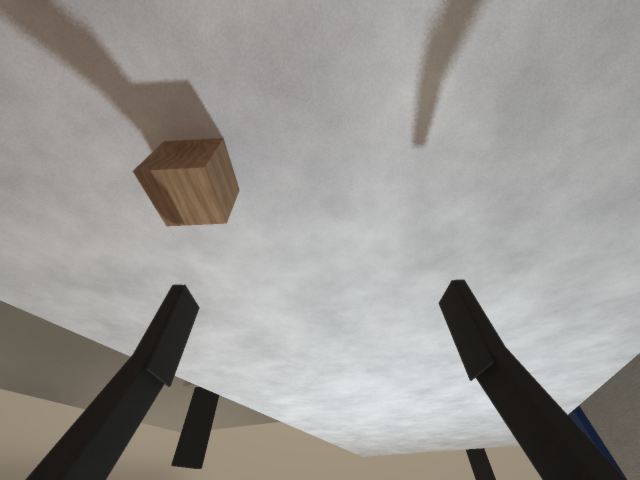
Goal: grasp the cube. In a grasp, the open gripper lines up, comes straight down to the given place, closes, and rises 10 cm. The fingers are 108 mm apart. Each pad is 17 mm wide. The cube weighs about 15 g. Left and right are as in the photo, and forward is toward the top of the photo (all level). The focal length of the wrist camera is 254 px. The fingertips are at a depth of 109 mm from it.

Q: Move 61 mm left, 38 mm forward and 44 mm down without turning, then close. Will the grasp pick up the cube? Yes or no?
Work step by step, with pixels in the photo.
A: Open fingertips: (61, 167) and (303, 163)
Their height above the table: 16 mm
Way in: clear.
The fingers overlap it by 13 mm from their tips.
Width at the pads: 28 mm
Once gripped, the pads press on it head-on.
Weight: about 15 g
Center of mass: (195, 182), 10 mm horizontally from the middle of where it's gripped
The pads can hold that.
Answer: Yes
